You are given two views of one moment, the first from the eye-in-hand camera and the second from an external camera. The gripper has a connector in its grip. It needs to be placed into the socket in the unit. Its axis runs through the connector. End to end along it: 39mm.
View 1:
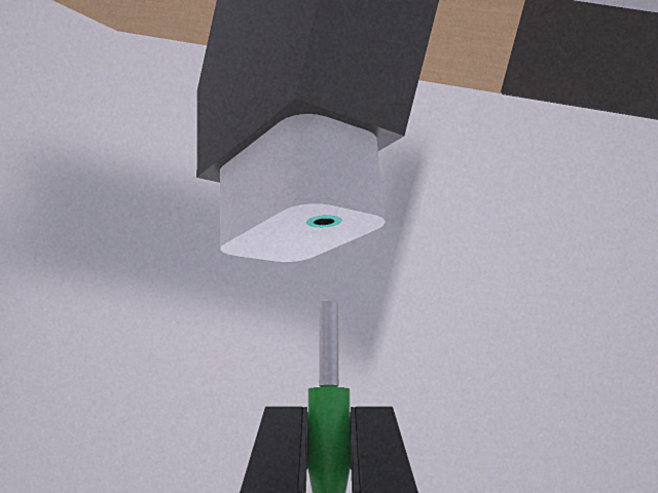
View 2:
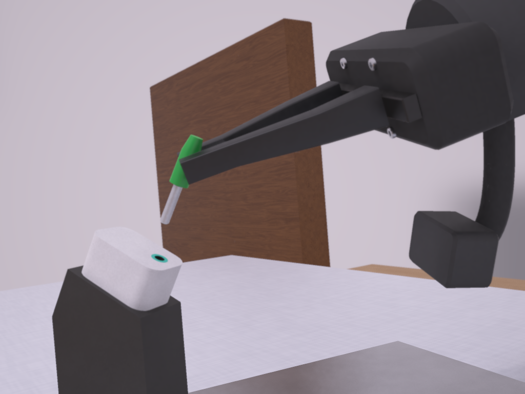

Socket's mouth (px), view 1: [324, 221]
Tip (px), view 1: [328, 300]
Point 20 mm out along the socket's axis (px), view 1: [330, 315]
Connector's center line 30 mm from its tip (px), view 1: [328, 452]
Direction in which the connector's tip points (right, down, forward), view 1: [0.00, -0.95, 0.32]
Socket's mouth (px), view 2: [159, 258]
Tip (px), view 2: [163, 222]
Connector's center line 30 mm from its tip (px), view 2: [188, 158]
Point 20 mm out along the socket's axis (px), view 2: [174, 217]
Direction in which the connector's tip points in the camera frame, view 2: [-0.38, 0.91, 0.15]
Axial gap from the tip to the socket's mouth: 16.2 mm
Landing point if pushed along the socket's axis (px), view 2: [151, 256]
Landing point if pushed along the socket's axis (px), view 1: [324, 226]

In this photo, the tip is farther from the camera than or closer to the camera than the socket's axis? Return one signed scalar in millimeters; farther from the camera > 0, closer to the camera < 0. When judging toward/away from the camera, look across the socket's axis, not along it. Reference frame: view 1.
3.5

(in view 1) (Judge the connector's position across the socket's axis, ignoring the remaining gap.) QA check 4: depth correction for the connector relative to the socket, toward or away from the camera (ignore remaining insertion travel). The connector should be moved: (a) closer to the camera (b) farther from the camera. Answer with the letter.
a

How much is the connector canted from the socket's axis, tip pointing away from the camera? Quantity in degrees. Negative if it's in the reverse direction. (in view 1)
1

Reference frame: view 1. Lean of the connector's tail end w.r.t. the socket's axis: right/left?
Left

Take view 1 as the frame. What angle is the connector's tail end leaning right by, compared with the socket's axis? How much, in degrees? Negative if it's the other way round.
-4
